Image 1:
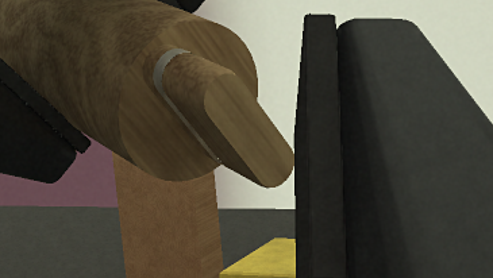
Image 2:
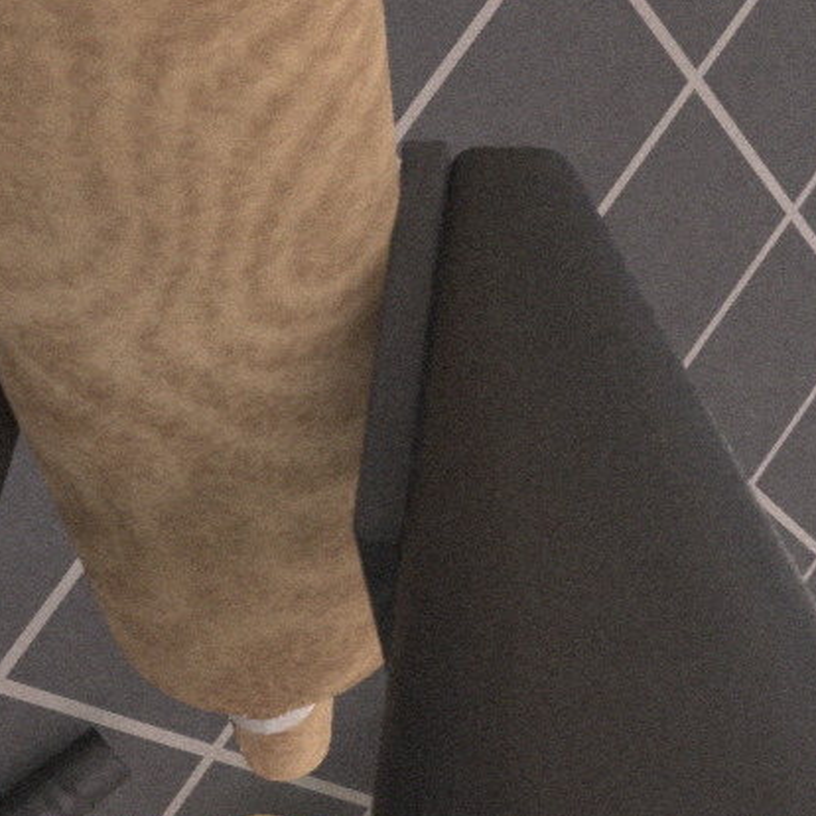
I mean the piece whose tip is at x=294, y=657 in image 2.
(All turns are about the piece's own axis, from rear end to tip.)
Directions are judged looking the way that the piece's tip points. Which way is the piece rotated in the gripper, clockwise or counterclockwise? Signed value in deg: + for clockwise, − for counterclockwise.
-4
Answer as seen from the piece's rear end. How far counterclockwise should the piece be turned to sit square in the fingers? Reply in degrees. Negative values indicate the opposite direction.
-4
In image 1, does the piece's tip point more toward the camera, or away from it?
toward
